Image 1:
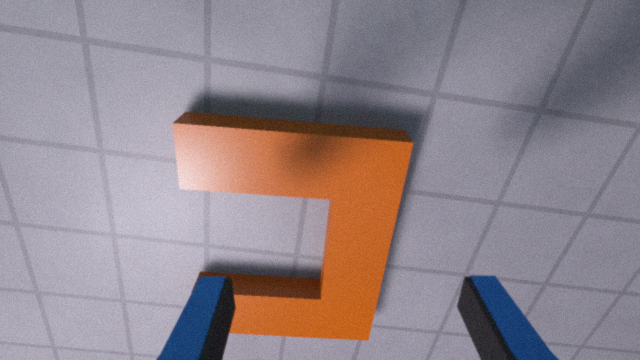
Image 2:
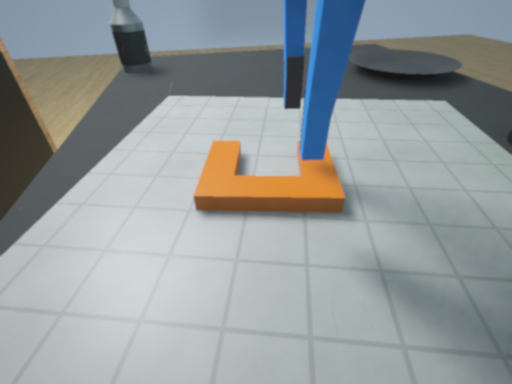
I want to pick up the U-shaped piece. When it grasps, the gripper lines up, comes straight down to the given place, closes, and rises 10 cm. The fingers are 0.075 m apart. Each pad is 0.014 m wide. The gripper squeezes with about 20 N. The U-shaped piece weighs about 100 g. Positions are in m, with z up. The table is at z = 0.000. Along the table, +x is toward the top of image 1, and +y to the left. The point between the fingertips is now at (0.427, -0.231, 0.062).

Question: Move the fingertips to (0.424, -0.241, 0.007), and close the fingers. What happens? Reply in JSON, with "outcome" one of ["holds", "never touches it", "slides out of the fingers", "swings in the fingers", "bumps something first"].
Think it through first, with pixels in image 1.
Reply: Open fingertips: (280, 211) and (438, 210)
Their height above the table: 0.007 m
Way in: clear.
The fingers overlap it by 0.008 m from their tips.
Width at the pads: 0.030 m
Once gripped, the pads press on it about 5° from head-on.
Weight: about 100 g
Center of mass: (305, 242), 0.032 m horizontally from the middle of where it's gripped
The pads can hold that.
Answer: {"outcome": "holds"}
